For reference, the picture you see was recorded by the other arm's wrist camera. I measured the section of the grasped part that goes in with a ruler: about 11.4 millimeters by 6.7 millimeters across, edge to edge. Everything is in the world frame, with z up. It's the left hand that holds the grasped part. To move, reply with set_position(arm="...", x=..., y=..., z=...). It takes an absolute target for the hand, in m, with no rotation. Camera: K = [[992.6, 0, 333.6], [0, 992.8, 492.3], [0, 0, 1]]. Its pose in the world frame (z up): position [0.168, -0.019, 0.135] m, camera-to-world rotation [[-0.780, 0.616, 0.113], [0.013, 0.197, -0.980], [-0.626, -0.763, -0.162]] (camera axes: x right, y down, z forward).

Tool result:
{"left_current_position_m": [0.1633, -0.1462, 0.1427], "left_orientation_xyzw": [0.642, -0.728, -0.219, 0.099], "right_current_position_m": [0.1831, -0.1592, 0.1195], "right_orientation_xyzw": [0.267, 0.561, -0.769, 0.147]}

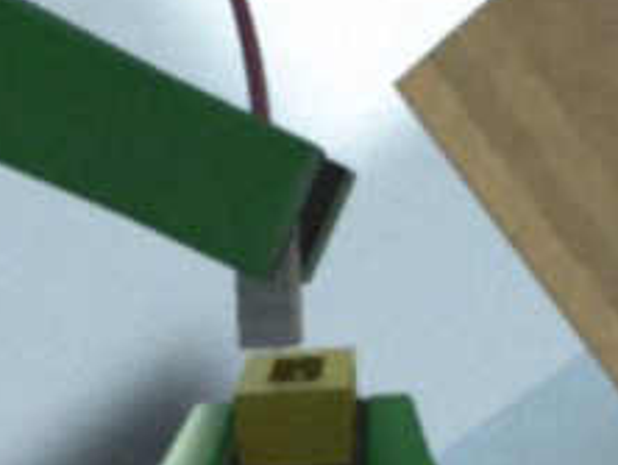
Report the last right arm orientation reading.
[0.267, 0.561, -0.769, 0.147]
